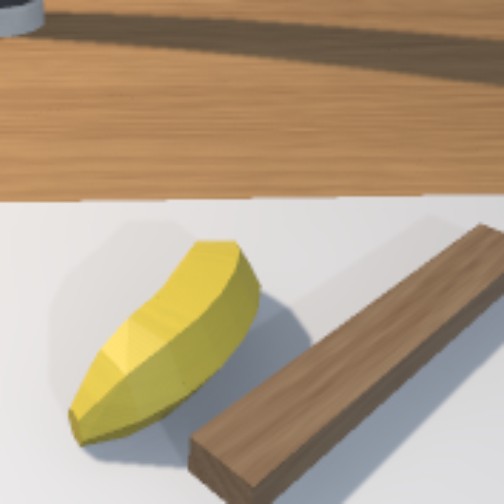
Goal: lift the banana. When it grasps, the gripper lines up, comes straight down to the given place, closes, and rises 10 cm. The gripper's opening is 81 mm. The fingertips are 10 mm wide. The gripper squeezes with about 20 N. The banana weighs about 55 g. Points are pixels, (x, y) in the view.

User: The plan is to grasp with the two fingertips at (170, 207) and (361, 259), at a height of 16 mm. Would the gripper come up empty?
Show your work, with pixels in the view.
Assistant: Way in: clear.
Between the pads: nothing. They close 13 mm to the side of it.
Answer: Yes
